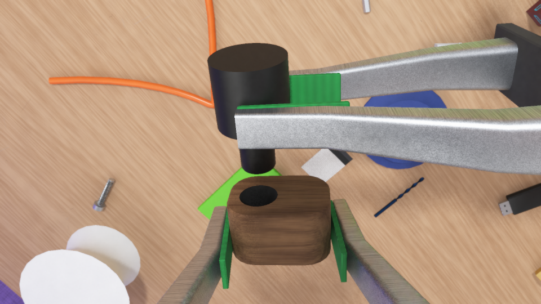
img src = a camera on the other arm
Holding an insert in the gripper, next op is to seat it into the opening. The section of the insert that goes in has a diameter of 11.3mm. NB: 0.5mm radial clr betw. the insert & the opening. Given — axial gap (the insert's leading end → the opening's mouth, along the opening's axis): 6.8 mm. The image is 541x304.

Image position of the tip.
[258, 164]

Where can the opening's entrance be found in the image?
[258, 195]

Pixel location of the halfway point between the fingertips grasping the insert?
[243, 107]

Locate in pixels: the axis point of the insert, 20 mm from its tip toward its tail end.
[253, 110]

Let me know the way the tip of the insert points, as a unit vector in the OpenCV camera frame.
[0.07, 0.84, 0.53]

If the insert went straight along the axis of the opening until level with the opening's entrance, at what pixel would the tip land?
[260, 182]

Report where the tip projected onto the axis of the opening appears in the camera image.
[256, 177]

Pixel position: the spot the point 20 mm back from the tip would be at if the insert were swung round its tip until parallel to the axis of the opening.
[253, 107]

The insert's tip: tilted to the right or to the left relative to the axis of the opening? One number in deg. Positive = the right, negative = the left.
0

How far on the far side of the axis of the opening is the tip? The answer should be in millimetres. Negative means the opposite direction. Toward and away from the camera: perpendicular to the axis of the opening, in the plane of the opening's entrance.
+7.7

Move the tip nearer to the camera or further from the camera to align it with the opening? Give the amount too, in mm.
7.7 mm nearer

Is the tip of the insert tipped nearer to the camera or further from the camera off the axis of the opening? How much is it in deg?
5° further

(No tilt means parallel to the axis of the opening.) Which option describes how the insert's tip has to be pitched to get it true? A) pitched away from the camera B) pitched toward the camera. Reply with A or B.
B
